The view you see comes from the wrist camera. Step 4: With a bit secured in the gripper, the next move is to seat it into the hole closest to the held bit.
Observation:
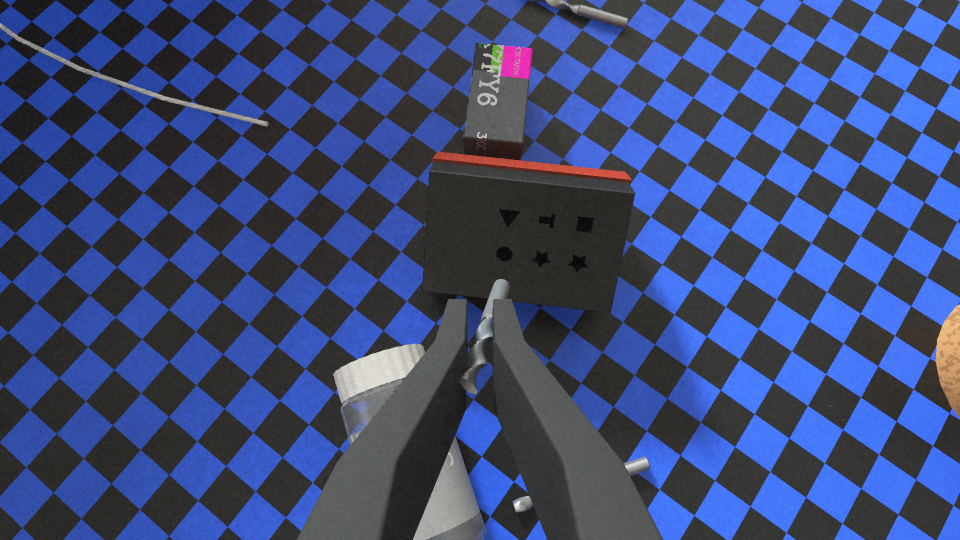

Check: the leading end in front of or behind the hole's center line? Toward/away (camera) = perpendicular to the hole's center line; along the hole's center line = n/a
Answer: In front

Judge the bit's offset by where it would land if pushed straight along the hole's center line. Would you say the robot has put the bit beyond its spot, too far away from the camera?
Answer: No

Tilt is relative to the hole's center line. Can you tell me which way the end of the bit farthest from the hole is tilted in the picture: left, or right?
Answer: Left

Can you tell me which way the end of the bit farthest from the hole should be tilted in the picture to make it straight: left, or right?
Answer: Right

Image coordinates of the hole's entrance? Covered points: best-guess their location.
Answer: (504, 254)

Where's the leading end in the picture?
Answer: (501, 285)

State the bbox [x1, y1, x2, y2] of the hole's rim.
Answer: [496, 247, 512, 261]

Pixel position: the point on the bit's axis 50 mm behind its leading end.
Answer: (474, 367)

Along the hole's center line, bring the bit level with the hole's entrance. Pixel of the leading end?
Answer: (505, 246)
